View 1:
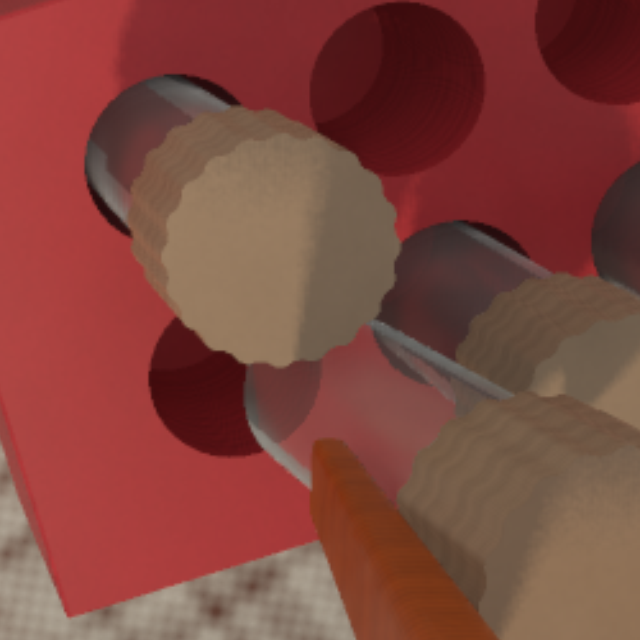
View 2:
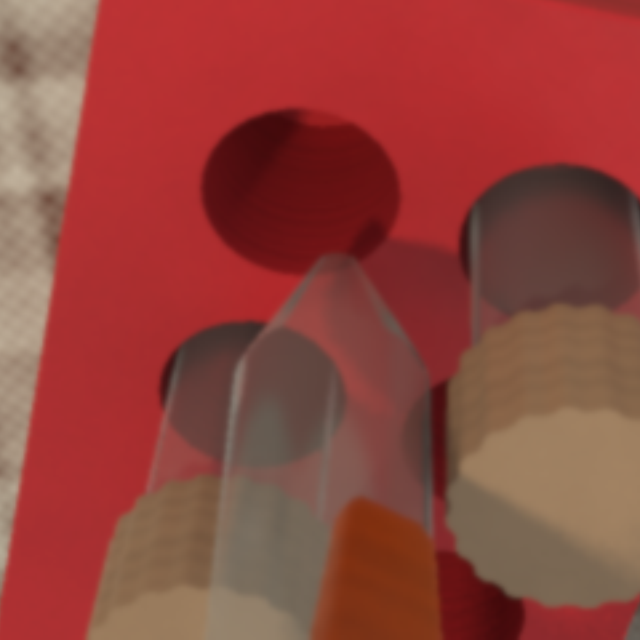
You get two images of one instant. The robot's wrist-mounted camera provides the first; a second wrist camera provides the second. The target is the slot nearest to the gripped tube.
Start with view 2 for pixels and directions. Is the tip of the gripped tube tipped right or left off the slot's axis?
Left
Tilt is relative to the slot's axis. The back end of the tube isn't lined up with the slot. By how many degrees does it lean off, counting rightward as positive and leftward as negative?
+3°
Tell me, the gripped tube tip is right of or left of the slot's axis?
Right
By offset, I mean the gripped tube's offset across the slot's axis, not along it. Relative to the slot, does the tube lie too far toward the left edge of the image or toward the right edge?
It lies too far toward the right edge.
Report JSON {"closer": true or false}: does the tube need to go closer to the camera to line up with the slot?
{"closer": true}
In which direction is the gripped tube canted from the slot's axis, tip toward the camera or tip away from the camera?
Toward
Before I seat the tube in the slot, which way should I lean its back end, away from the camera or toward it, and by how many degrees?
Toward the camera, by 5 degrees.
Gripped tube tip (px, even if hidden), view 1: [268, 350]
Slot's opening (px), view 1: [235, 374]
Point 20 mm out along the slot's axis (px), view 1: [301, 451]
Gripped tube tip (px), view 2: [337, 270]
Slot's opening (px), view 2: [300, 194]
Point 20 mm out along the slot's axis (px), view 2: [279, 335]
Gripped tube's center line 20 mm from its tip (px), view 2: [329, 443]
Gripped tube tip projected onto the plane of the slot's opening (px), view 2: [342, 226]
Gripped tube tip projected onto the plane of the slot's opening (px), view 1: [247, 328]
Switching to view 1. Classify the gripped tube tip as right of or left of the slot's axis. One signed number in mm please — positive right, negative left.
+1.1
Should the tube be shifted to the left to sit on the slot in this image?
Yes
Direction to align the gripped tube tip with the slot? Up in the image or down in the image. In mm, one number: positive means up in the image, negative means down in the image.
-5.0
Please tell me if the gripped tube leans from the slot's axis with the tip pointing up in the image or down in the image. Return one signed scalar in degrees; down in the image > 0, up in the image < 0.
+4
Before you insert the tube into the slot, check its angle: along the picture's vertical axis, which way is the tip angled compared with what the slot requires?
Down
